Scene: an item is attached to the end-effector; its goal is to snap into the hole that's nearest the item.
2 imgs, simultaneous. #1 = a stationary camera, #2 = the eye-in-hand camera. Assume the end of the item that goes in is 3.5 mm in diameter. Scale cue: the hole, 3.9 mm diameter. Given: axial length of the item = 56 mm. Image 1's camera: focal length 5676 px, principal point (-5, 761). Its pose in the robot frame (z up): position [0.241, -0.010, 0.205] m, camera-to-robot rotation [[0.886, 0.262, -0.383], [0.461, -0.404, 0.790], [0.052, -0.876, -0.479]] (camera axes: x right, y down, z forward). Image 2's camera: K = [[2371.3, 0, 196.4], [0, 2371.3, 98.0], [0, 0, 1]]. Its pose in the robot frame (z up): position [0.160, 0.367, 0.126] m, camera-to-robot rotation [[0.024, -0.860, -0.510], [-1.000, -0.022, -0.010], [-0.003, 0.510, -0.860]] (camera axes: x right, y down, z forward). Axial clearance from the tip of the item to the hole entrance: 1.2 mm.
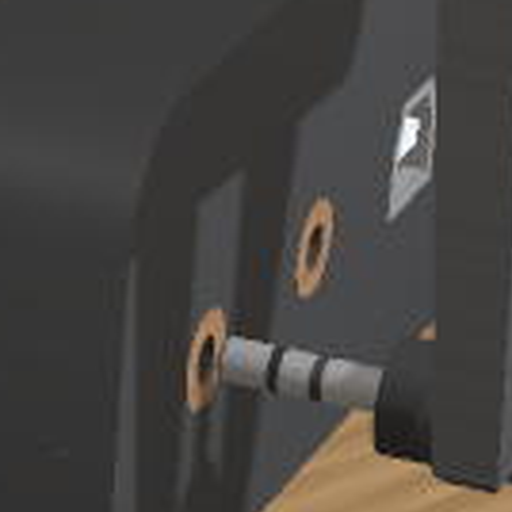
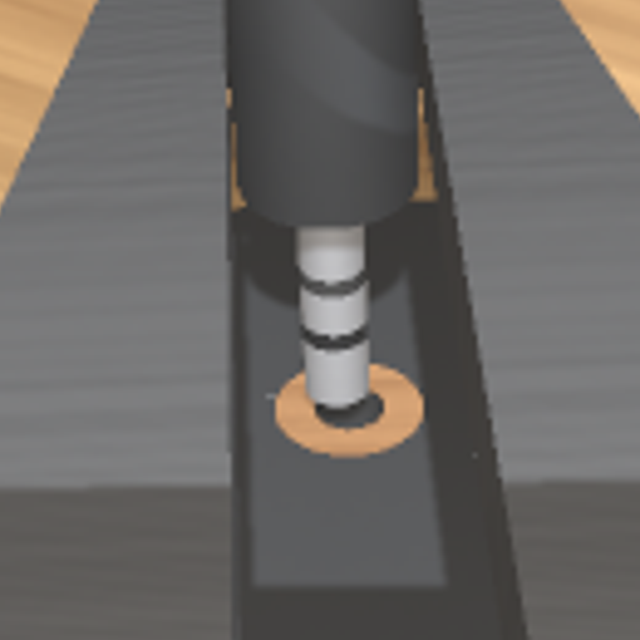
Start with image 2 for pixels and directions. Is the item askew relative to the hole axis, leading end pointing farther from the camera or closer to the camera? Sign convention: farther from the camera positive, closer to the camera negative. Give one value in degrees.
0
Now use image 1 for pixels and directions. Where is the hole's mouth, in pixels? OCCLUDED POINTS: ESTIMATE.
(205, 359)
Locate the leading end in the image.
(222, 357)
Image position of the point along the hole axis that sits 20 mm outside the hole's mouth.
(449, 413)
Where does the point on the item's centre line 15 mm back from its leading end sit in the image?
(405, 397)
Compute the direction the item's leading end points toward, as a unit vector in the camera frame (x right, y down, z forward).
[-0.92, -0.22, 0.31]
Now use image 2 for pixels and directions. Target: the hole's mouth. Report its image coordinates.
(349, 408)
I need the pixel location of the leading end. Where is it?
(337, 393)
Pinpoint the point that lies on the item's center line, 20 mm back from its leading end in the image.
(323, 78)
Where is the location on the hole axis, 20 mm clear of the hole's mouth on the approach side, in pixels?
(339, 96)
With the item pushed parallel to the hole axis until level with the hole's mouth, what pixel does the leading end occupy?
(338, 410)
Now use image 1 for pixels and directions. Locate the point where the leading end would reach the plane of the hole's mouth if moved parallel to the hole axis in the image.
(208, 354)
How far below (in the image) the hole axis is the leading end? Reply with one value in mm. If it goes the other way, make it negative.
-0.4
